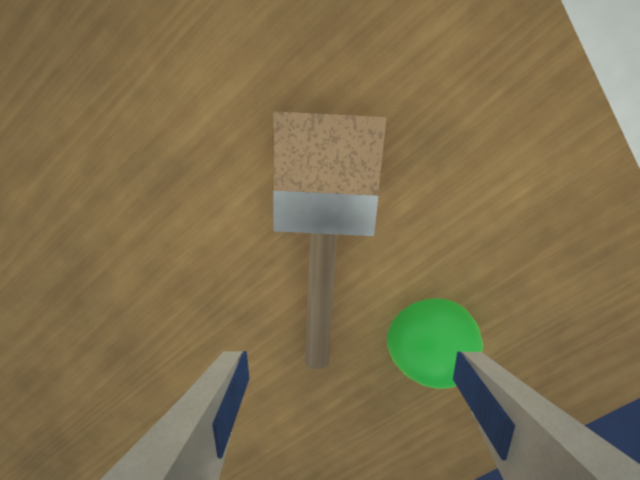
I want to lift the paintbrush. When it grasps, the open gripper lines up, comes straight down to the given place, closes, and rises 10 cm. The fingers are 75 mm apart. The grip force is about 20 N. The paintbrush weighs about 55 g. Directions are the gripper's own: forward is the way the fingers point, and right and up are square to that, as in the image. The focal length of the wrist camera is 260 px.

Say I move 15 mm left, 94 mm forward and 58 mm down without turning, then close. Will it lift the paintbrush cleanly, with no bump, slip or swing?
Yes.

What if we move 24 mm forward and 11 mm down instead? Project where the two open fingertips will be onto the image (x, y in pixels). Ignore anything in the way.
(264, 347) and (426, 347)

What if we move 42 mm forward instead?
(270, 305) and (415, 305)
